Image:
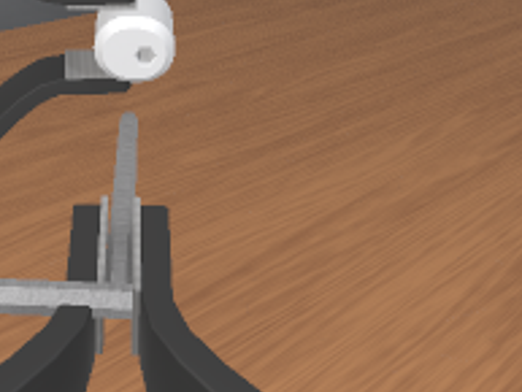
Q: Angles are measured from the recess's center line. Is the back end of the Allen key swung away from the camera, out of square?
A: No

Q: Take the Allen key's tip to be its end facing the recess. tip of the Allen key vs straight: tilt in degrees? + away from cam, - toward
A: +17°

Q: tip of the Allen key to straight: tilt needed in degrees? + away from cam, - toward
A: -17°

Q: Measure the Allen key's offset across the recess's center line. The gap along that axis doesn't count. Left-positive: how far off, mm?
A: 3.8 mm

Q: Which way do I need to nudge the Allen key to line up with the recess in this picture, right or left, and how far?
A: Right, 3.8 mm

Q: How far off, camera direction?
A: 10.4 mm too far from the camera.
